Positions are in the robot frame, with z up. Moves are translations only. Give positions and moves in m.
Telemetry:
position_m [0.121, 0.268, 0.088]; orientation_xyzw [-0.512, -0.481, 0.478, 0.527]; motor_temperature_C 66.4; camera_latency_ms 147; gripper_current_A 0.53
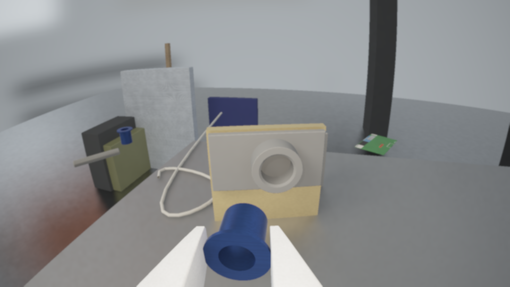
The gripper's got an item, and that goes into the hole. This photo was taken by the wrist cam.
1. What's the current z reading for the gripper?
0.088 m
